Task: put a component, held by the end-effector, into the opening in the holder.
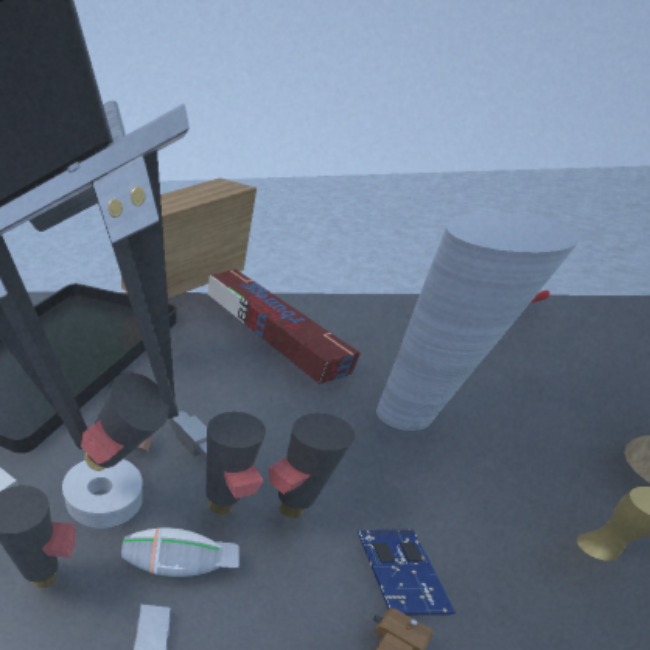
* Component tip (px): (96, 460)
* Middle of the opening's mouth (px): (99, 486)
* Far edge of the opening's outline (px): (98, 477)
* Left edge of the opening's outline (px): (87, 487)
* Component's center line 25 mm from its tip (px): (113, 437)
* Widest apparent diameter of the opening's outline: 25 px
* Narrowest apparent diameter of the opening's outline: 18 px
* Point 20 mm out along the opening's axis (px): (96, 460)
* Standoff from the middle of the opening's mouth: 20.2 mm
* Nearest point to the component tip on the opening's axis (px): (96, 459)
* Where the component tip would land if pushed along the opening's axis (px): (99, 486)

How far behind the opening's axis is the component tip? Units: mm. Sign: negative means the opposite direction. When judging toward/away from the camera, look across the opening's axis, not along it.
-0.5

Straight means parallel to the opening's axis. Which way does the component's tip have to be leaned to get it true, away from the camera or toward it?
Toward

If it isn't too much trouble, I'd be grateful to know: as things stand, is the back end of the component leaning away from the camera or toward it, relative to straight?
Toward

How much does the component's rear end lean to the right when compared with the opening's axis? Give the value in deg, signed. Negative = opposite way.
24.2
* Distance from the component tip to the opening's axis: 0.5 mm
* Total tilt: 33.3°
